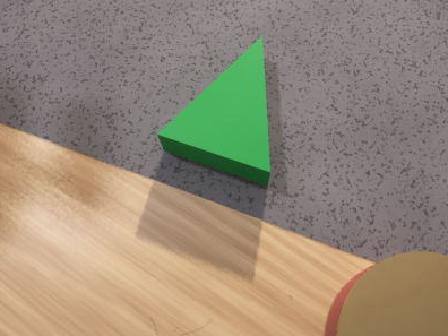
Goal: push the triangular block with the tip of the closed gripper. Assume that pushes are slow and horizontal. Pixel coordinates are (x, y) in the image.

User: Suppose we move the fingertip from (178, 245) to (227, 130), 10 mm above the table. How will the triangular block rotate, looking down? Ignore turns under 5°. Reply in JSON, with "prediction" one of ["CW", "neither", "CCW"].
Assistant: {"prediction": "neither"}
